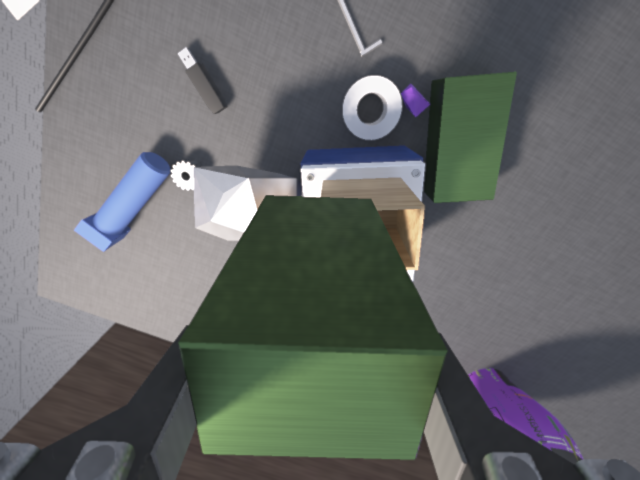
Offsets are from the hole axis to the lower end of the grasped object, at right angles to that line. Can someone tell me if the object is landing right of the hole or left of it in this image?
It's landing left of it.
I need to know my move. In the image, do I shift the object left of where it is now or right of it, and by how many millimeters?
Right of it, 25 mm
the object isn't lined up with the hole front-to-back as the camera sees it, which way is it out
forward, toward the camera
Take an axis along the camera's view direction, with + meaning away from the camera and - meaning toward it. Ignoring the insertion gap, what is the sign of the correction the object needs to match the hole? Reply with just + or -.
+
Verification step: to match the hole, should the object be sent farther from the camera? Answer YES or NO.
YES
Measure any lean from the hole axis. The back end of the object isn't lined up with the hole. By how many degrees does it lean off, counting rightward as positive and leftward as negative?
+2°
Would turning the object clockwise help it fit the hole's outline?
No.
